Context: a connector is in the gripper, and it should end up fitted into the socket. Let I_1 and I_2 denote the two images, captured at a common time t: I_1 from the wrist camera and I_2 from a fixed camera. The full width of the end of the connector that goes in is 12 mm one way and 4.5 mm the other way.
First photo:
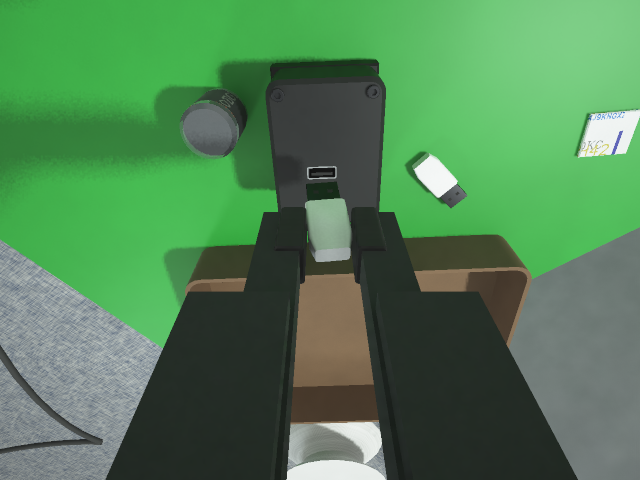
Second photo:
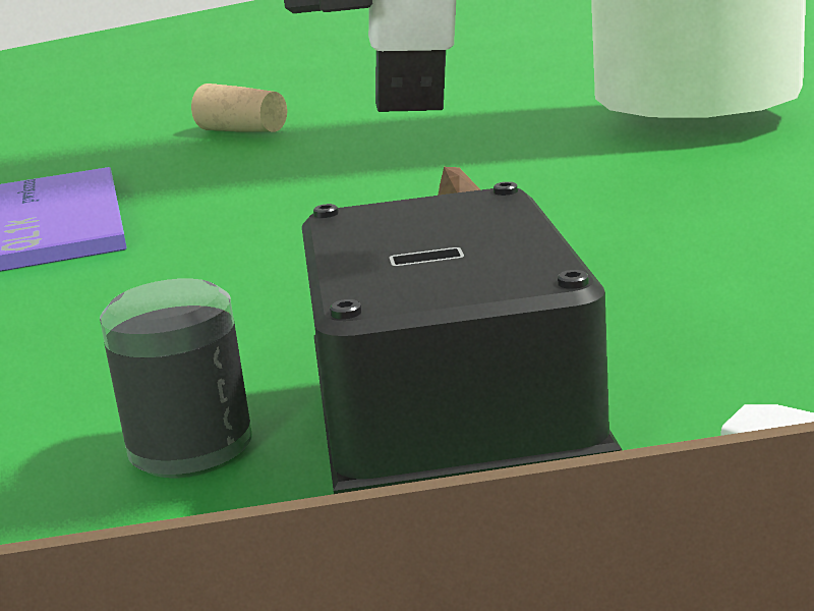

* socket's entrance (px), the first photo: [321, 172]
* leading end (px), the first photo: [321, 187]
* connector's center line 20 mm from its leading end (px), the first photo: [327, 221]
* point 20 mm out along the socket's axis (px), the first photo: [322, 192]
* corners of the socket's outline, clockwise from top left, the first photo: [308, 168], [335, 167], [335, 177], [308, 178]
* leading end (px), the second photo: [409, 106]
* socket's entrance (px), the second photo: [426, 256]
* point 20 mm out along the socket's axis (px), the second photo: [416, 151]
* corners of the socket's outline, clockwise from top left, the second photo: [392, 256], [456, 248], [461, 256], [395, 265]
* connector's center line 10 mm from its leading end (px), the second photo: [410, 54]
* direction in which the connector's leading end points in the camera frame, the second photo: [-0.02, 0.84, 0.55]
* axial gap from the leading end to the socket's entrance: 27.0 mm
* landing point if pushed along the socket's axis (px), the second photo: [422, 247]
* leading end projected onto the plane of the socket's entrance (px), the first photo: [321, 160]

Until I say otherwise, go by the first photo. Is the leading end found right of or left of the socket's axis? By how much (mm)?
0.2 mm left

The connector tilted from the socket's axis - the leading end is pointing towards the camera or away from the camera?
towards

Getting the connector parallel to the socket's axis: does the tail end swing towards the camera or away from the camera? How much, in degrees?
12° towards

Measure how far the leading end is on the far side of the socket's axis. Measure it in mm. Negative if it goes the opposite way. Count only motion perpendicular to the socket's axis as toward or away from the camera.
-5.7

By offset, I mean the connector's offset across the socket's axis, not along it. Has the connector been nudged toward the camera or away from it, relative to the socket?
Toward it

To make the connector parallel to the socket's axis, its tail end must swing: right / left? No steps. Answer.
left

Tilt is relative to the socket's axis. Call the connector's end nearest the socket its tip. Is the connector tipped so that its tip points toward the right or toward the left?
Its tip points toward the left.

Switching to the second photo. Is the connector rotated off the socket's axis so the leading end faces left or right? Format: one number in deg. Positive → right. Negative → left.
-6

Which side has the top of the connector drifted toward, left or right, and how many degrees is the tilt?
Right, 6°

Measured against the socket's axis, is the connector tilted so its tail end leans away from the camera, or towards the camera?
towards
